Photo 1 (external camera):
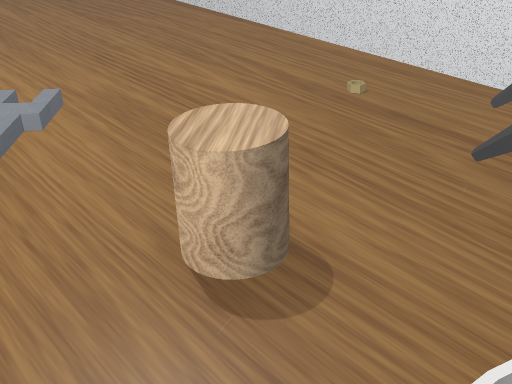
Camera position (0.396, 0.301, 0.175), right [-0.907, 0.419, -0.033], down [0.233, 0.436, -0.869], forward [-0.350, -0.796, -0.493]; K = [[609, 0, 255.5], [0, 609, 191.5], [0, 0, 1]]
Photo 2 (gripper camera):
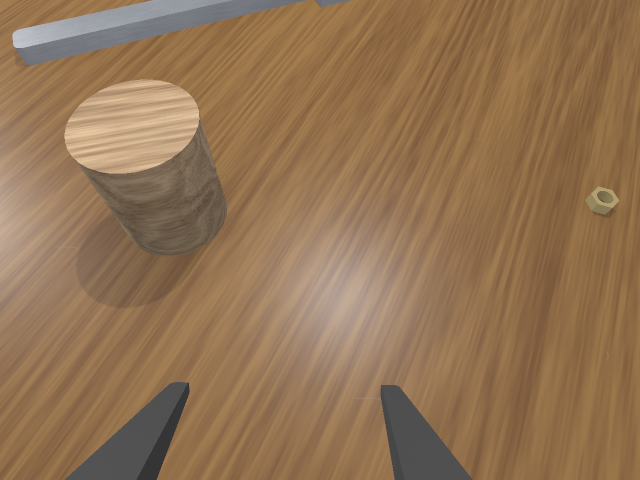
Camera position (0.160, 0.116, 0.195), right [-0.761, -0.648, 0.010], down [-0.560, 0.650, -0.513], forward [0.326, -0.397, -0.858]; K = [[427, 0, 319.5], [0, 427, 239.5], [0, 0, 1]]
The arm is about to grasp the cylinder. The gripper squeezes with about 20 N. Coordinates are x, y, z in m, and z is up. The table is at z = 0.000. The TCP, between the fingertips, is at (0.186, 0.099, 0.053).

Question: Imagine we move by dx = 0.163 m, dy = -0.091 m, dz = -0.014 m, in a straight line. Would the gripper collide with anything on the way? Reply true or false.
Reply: true

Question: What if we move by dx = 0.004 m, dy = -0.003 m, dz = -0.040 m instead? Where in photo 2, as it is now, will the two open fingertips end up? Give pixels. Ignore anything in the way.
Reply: (214, 396) and (364, 398)

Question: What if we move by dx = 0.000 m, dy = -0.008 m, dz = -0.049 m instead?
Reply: (232, 397) and (376, 399)

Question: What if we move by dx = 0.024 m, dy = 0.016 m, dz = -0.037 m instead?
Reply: (142, 398) and (296, 400)
